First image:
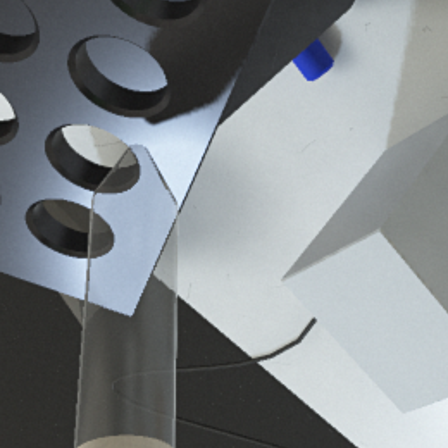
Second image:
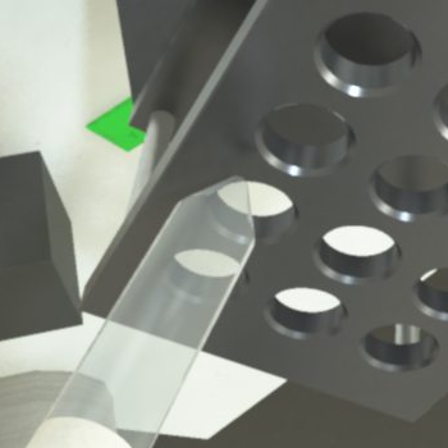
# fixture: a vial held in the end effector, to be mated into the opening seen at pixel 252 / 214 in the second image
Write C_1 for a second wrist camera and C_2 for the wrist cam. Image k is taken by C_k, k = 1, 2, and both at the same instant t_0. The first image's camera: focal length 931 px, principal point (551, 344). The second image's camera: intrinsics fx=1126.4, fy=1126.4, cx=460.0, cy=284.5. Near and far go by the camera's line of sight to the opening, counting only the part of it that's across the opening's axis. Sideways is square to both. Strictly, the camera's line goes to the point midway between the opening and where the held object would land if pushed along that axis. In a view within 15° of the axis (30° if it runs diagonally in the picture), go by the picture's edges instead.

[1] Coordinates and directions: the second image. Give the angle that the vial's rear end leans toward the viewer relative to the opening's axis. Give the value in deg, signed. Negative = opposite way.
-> +7
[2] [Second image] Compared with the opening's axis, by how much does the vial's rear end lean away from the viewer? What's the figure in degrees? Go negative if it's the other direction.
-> -7
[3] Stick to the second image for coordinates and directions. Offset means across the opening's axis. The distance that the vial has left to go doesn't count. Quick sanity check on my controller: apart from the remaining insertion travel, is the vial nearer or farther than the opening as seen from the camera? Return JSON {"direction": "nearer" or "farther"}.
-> {"direction": "nearer"}
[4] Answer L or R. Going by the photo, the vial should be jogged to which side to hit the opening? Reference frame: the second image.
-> R
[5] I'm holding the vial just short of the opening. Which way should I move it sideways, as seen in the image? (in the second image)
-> Right.
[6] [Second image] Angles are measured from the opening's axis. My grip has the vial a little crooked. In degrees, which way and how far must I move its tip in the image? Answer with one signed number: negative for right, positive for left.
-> 13°
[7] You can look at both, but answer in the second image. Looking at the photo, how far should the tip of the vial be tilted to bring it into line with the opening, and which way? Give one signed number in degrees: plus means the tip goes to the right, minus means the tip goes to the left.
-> -13°
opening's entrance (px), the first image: (119, 78)
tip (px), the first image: (137, 150)
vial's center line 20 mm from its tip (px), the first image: (133, 250)
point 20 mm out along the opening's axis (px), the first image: (79, 161)
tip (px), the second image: (238, 184)
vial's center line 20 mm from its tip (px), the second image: (191, 267)
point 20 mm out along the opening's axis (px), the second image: (237, 312)
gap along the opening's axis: 4.0 mm
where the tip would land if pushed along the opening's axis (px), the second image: (241, 166)
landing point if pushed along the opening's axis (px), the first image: (144, 135)
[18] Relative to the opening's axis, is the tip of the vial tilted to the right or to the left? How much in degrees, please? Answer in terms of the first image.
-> 14° left
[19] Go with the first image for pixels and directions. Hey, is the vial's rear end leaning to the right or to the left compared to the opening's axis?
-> right
